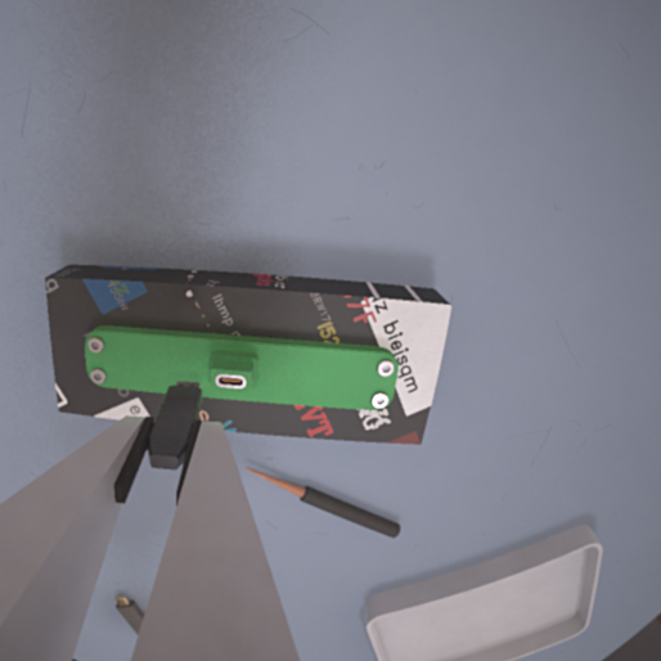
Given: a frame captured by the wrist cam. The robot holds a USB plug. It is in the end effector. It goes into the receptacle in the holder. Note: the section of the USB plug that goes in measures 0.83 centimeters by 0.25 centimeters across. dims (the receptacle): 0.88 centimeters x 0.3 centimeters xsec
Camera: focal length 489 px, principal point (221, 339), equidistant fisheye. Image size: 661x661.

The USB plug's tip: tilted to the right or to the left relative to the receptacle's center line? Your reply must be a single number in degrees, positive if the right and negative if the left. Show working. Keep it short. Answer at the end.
Tip at (188, 384)
30 mm back along its center line: (173, 433)
If it were straight, that would be at (167, 433)
The difference has a component of 5.4 px to the right
At about 3.68 px/mm, that's 5.4 / 3.68 = 1.5 mm
Its back end leans asin(1.5 / 30) = 3° that way, so its tip points to the left
So: -3

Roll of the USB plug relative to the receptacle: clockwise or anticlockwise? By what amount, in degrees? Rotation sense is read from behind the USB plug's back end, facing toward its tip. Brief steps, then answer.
Across its tip, its midline runs from (175, 383) to (200, 385)
Matched to the receptacle, that would run from (175, 383) to (200, 385)
So it's rolled about 0°
So: 0°

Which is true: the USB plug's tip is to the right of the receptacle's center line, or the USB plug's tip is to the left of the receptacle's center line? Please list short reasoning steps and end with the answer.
Tip at (188, 384), receptacle at (230, 381)
Gap along the axis ≈ 11.6 mm
Pushed straight in, it lands at (194, 369)
Its miss has a component of 38.0 px to the left
Scale that way ≈ 2.89 px/mm
Offset = 38.0 / 2.89 = 13.1 mm
So: Left

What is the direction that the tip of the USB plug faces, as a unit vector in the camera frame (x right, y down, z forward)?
[0.08, -0.36, 0.93]

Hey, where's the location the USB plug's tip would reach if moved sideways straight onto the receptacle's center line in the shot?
(226, 397)
